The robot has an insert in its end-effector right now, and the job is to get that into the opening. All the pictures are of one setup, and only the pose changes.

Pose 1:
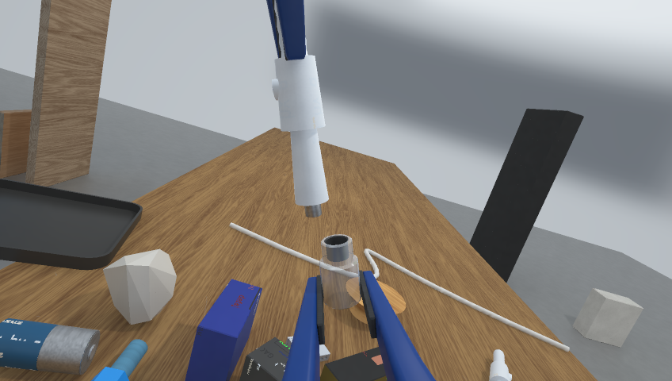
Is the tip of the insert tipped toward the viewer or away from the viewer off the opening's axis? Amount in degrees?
0°
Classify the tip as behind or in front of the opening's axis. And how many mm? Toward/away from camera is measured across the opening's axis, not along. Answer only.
30.5 mm behind
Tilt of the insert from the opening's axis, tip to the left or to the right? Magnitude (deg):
0°

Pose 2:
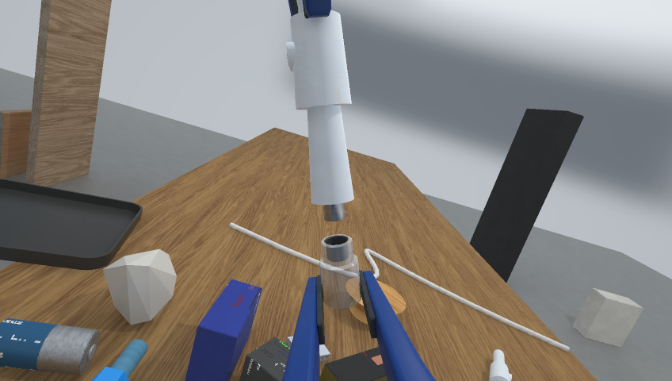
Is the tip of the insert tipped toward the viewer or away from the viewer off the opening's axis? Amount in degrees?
5° toward
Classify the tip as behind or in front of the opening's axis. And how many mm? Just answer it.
2.3 mm in front
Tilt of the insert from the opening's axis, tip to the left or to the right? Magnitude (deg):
0°

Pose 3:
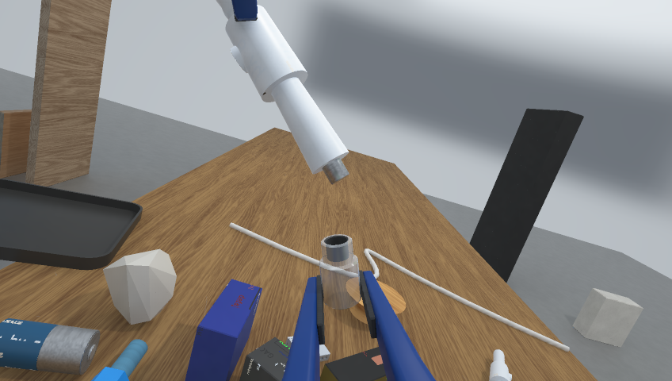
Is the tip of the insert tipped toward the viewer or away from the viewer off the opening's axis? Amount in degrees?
18° toward
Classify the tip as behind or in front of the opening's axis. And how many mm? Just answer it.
1.1 mm behind
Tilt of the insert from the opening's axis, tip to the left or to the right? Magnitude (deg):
25° right

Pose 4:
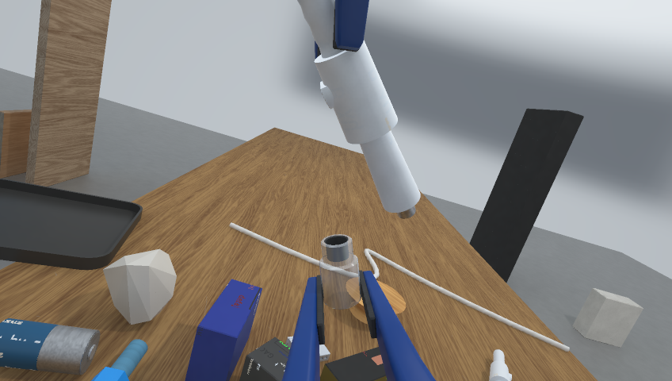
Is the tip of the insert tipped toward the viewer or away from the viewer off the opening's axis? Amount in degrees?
18° away
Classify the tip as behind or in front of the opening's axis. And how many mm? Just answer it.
13.7 mm behind
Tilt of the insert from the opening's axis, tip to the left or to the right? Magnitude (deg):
18° right

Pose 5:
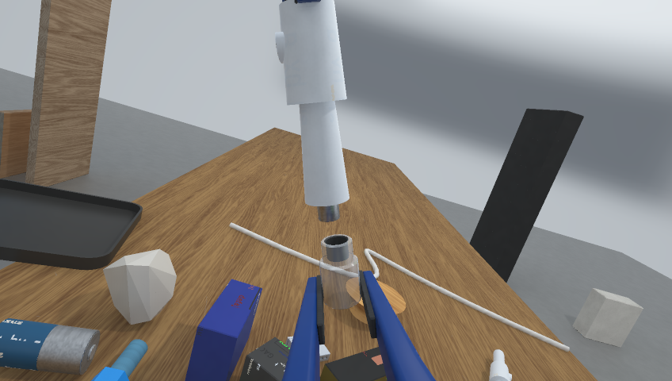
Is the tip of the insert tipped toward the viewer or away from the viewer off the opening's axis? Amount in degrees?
0°
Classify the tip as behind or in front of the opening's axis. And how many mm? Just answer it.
6.2 mm in front
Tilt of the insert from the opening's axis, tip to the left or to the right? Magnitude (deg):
0°

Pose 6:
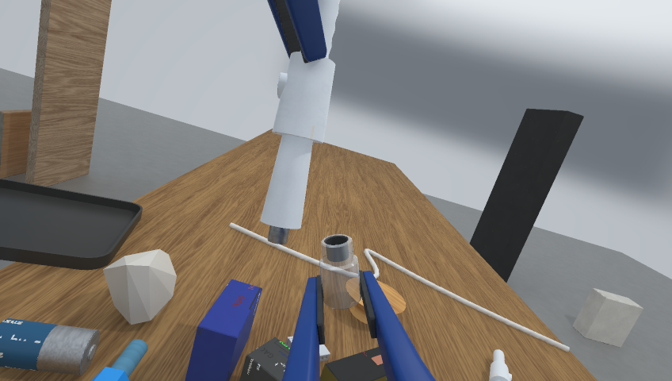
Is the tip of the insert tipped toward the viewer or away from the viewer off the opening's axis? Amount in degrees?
10° toward
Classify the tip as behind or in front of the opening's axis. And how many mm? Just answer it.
2.8 mm behind
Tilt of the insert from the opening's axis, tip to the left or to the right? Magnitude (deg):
19° left

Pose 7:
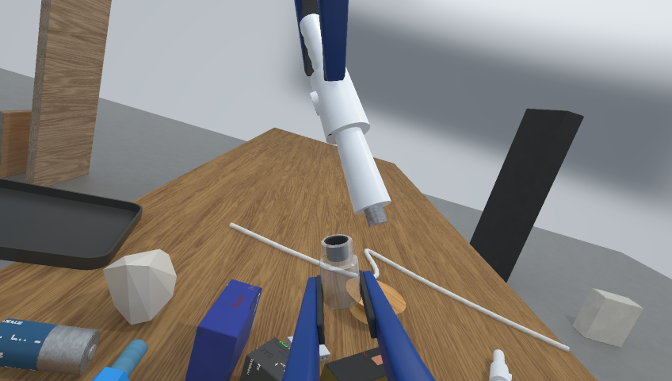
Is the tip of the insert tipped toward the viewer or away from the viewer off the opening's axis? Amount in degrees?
28° toward
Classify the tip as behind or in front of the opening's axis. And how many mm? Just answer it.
7.0 mm behind
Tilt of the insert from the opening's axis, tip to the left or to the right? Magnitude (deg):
13° right

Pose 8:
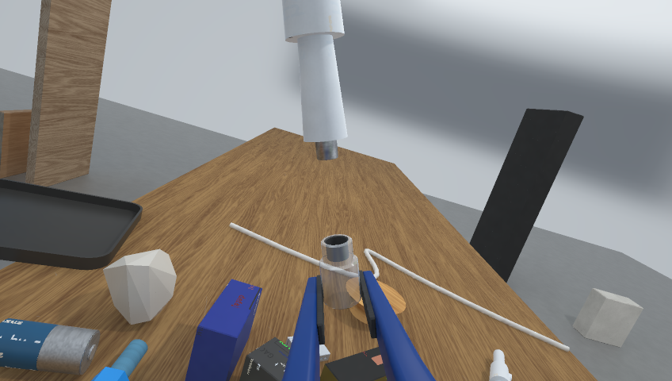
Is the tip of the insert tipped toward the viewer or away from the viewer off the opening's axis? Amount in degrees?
0°
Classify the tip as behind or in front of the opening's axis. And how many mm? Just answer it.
0.0 mm
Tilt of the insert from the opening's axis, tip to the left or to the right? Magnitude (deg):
0°
